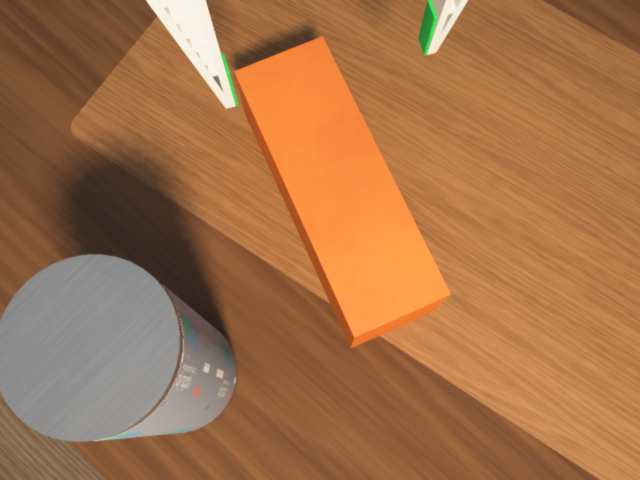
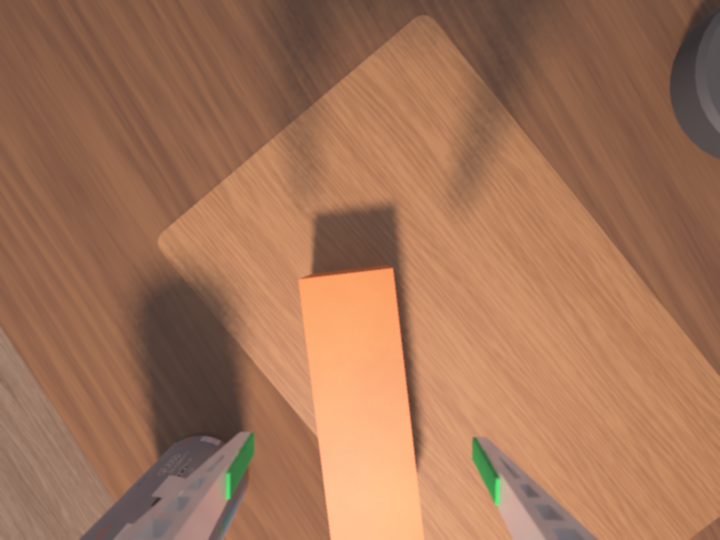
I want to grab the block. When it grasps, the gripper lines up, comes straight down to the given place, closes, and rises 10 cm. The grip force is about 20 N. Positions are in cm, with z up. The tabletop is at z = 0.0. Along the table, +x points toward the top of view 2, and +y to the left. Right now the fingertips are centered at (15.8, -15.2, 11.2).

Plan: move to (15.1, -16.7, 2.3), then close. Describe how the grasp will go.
A finger hits the block on the way in.
